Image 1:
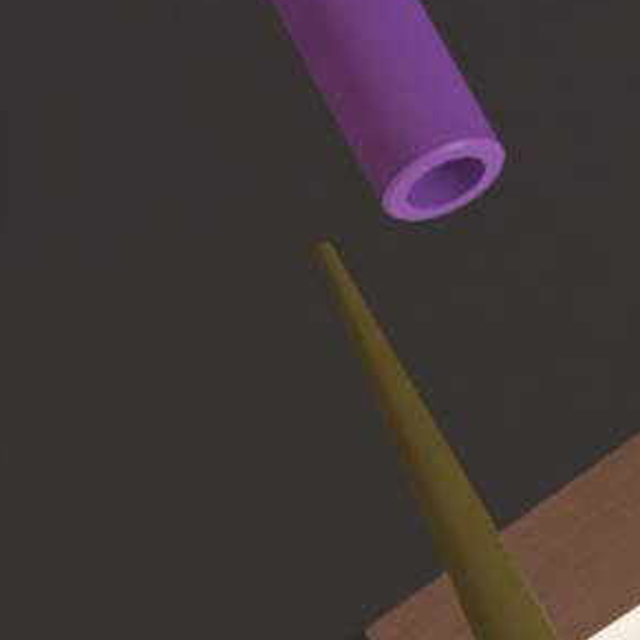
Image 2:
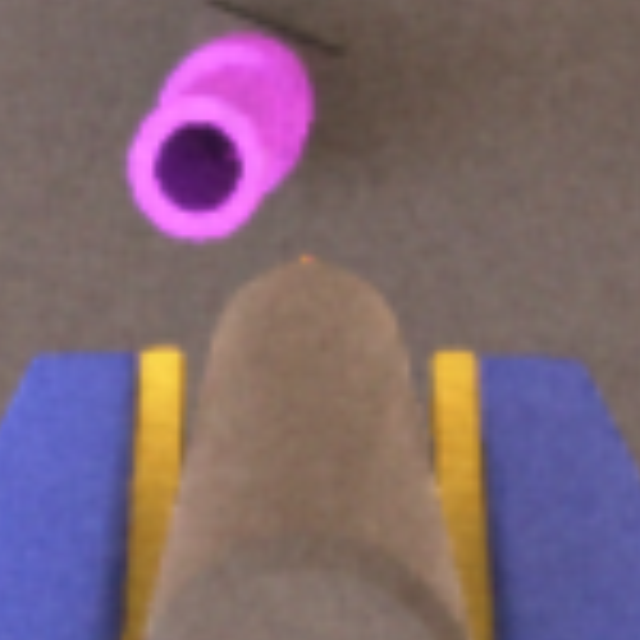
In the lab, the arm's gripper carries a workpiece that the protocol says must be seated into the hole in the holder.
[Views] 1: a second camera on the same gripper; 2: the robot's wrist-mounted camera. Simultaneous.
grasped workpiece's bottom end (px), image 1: x=322, y=246
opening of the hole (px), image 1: x=446, y=183
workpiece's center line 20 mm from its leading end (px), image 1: x=419, y=442
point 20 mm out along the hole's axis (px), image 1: x=548, y=368
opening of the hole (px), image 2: x=198, y=167
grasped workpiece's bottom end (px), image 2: x=307, y=264
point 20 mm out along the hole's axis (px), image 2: x=180, y=191
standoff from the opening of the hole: 1.0 mm
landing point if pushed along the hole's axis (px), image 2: x=308, y=262
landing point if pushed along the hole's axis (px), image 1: x=317, y=237

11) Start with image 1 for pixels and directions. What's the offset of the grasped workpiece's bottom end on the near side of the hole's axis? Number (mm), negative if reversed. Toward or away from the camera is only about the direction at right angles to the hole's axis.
1.8

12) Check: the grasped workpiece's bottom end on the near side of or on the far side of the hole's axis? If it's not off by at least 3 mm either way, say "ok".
ok

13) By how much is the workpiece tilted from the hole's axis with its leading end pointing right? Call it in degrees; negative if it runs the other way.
1

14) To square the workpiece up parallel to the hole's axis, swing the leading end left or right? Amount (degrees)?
1 degree left

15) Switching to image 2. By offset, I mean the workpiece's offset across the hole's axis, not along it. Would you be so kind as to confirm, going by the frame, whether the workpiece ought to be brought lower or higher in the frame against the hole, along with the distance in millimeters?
Higher, 7.8 mm

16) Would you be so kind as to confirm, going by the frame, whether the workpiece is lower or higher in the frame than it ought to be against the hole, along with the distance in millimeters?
Lower, 7.8 mm
